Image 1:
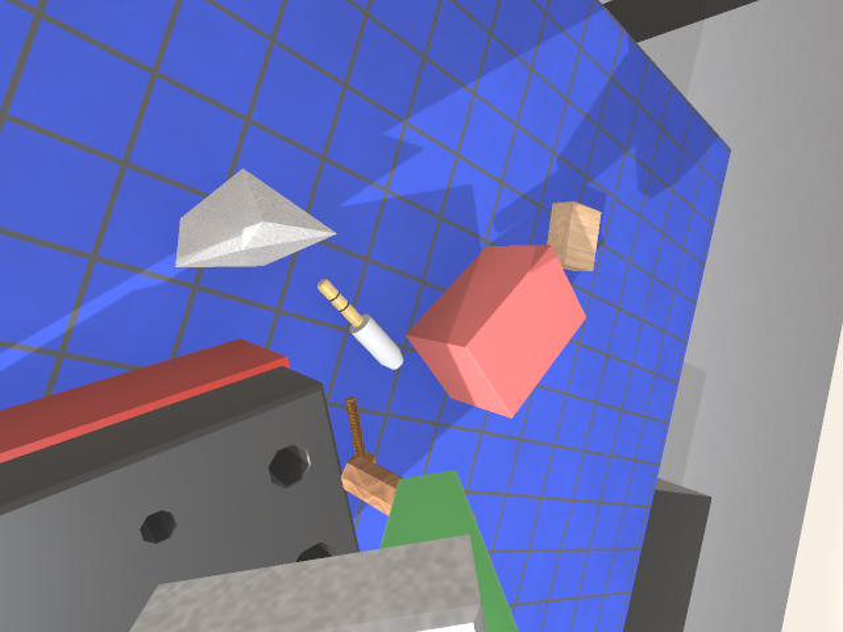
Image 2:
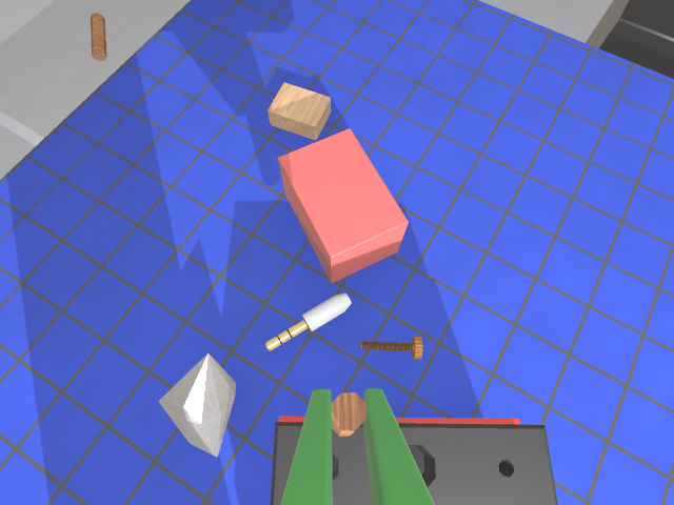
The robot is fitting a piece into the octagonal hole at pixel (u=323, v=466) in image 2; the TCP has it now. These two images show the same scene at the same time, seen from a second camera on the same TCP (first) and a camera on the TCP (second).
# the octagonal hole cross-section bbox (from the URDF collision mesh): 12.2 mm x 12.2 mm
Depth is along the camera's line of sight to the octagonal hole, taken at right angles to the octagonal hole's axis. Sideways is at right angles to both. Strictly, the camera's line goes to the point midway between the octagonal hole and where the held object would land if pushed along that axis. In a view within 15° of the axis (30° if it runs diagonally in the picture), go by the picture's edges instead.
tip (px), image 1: (356, 474)
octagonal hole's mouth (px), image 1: (289, 466)
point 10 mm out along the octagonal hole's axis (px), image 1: (303, 476)
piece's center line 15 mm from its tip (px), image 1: (384, 490)
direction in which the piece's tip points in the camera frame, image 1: [-0.65, -0.08, 0.75]
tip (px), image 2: (344, 421)
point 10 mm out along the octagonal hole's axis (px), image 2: (322, 469)
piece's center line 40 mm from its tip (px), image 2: (347, 412)
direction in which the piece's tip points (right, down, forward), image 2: [-0.02, 0.43, 0.90]
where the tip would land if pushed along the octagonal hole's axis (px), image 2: (343, 421)
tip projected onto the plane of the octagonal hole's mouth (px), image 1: (344, 466)
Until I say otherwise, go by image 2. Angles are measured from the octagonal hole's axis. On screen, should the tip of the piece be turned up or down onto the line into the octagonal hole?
up
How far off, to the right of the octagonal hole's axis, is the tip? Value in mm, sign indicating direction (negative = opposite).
8.7
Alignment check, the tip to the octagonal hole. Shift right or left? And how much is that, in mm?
left, 8.7 mm
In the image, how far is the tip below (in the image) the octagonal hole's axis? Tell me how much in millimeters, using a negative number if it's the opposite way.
-17.3
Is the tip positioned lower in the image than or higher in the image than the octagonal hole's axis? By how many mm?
higher, 17.3 mm
